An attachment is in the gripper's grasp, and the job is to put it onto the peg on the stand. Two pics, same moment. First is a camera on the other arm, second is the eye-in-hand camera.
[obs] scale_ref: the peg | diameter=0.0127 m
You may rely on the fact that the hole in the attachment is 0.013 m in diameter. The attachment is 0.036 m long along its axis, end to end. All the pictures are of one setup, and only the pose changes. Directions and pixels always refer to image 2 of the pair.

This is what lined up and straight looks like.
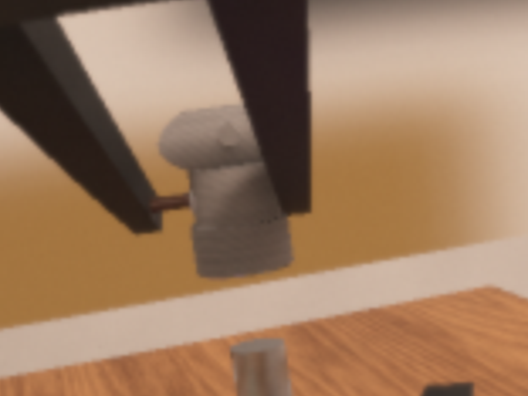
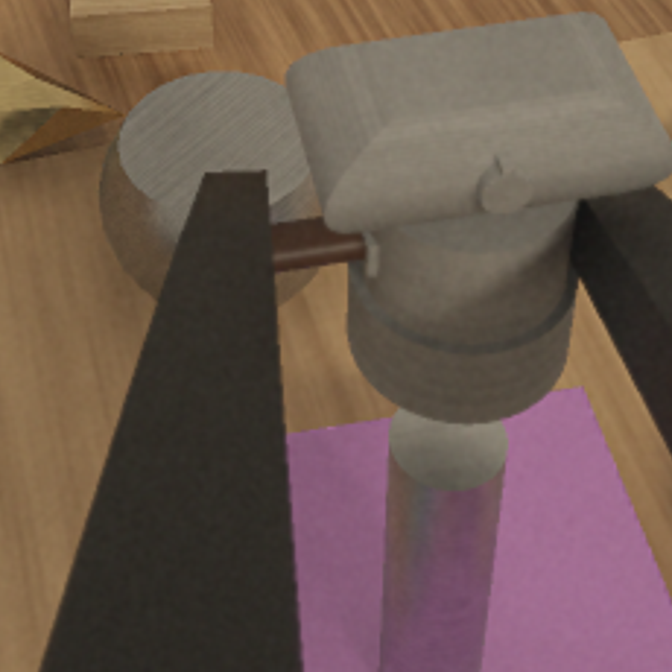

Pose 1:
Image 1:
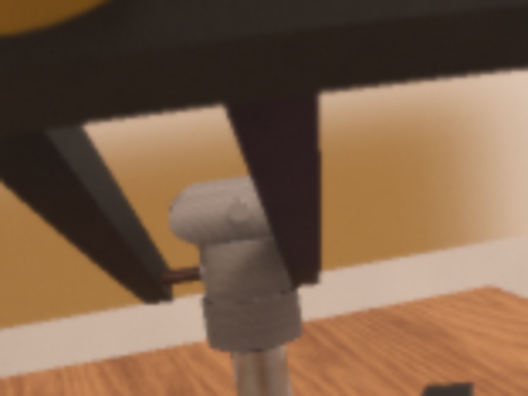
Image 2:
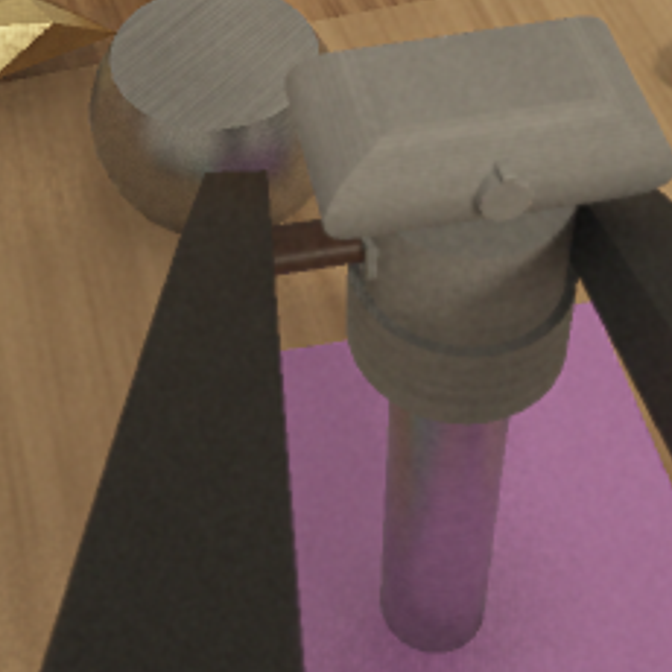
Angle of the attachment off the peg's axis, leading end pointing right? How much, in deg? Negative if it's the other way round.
0
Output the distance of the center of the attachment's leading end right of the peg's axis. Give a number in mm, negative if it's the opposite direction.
0.0
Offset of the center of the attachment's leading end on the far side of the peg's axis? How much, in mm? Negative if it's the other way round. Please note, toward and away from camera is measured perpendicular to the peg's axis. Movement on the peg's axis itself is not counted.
0.0

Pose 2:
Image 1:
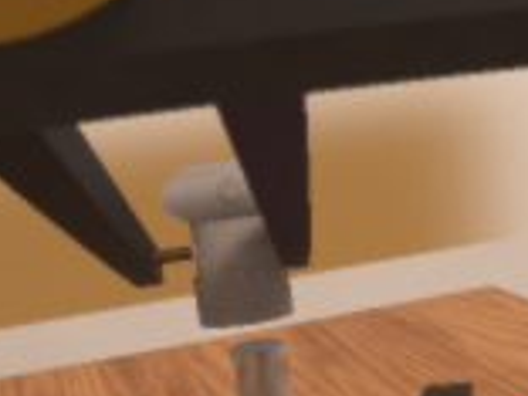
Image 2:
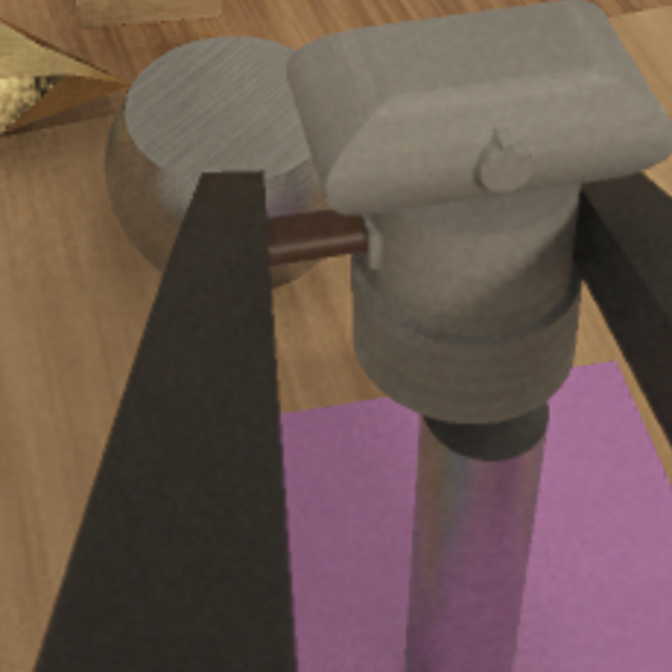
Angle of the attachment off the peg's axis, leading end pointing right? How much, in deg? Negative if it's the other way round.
+1
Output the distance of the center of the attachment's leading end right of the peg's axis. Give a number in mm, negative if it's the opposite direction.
-2.8
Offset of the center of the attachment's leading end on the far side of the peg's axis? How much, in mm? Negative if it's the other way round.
+3.8
